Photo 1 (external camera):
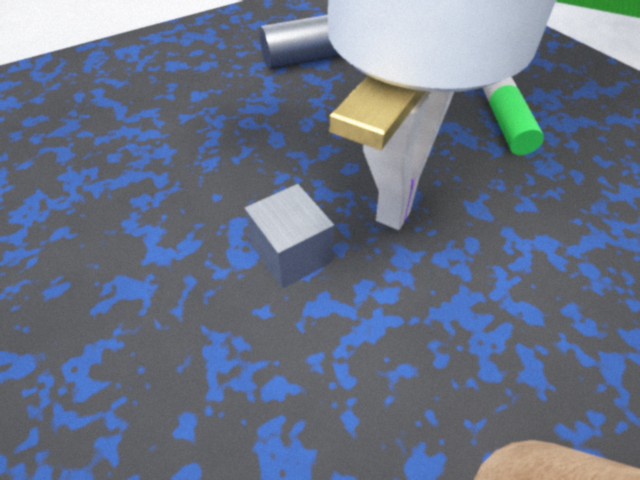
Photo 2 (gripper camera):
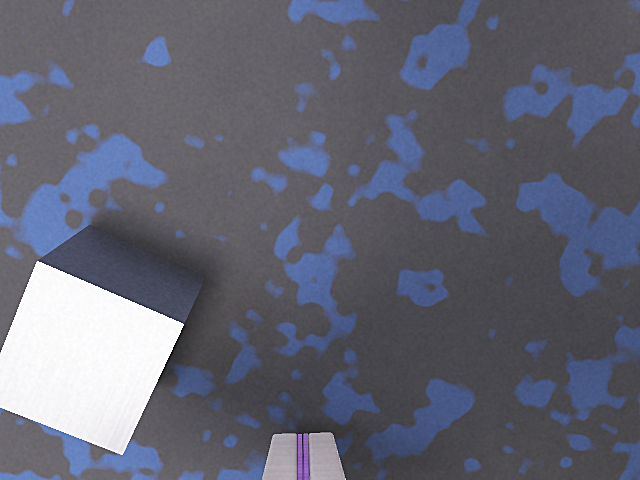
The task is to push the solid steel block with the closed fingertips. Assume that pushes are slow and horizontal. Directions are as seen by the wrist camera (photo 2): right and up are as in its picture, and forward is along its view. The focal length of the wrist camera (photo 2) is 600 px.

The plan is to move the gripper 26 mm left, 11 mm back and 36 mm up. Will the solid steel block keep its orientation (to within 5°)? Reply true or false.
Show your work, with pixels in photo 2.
The push goes from (303, 457) to (164, 286).
In photo 2, it goes mostly up.
The center of mass is at (105, 332). Projected to the push's height, it's at (113, 321).
The push's line passes right of the center of mass.
Pushing up, right of the center of mass, turns it counterclockwise.
Answer: false

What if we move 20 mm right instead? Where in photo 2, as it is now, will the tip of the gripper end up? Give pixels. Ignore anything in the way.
(398, 457)

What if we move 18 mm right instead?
(389, 457)
